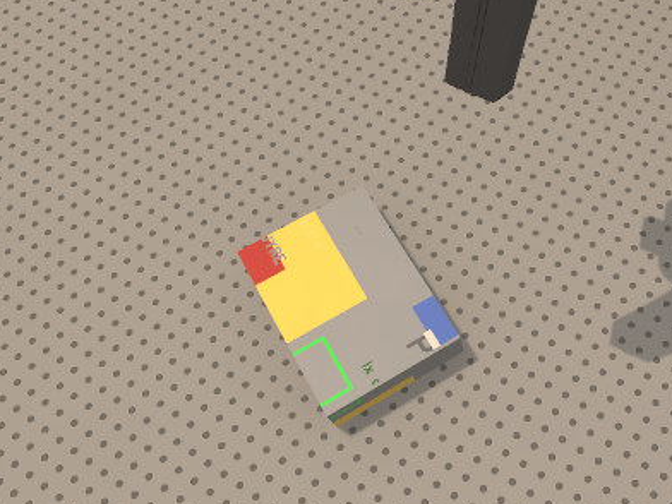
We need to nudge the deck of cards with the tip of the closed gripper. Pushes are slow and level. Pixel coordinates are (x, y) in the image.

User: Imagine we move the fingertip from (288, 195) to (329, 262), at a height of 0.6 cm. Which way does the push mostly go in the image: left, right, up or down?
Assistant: down

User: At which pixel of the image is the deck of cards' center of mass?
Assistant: (350, 301)

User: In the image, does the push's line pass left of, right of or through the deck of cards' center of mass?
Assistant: Through it

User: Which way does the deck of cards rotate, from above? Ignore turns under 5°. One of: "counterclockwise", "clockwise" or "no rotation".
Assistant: no rotation
